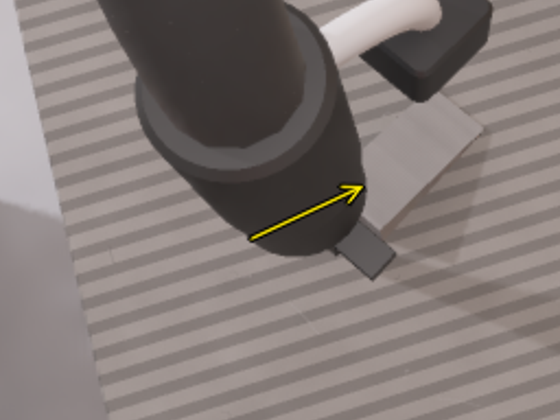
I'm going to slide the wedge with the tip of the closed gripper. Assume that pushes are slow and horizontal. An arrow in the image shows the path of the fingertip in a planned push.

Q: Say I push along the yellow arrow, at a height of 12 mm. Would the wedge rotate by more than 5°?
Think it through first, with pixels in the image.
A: The push goes from (251, 238) to (360, 187).
In the image, it goes mostly right.
The center of mass is at (394, 173).
The push's line passes through the center of mass.
Pushing right, through the center of mass, slides it with almost no turn.
Answer: No
